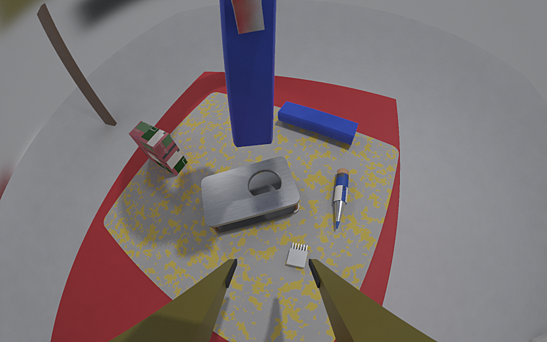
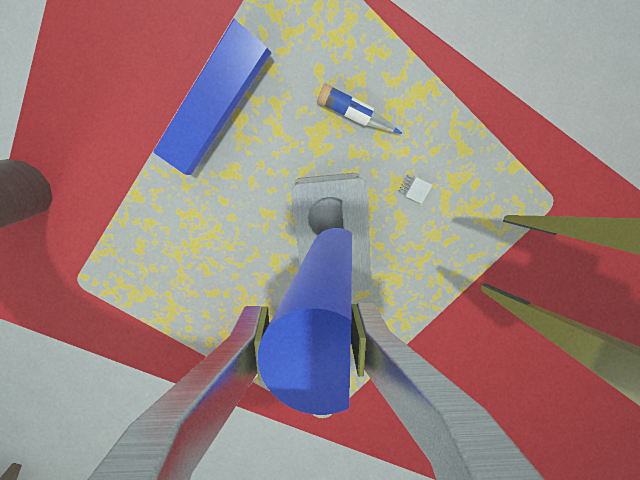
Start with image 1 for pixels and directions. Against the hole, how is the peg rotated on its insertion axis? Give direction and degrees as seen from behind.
Clockwise 4.8°
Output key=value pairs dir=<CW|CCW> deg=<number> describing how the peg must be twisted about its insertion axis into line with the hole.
dir=CCW deg=4.8
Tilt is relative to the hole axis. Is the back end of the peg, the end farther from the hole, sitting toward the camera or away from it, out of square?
Away from it
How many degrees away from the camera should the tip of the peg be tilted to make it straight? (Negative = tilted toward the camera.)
7.7°
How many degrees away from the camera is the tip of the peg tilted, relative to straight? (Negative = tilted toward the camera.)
-7.7°
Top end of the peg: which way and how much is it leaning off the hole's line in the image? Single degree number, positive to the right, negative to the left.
8.6°
